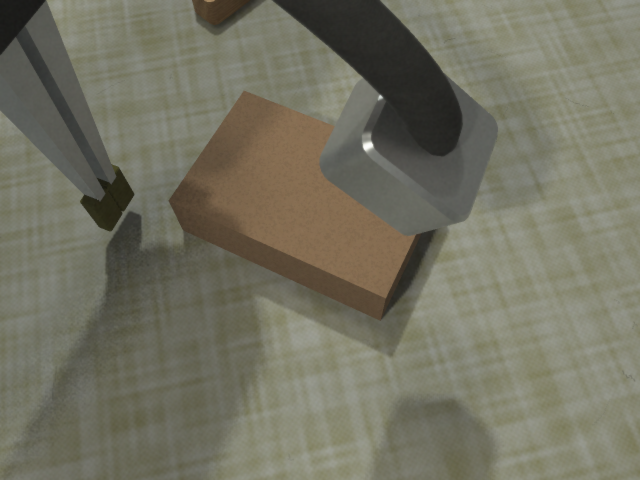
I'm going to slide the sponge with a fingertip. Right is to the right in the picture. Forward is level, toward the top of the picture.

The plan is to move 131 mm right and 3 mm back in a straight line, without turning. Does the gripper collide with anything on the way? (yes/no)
yes
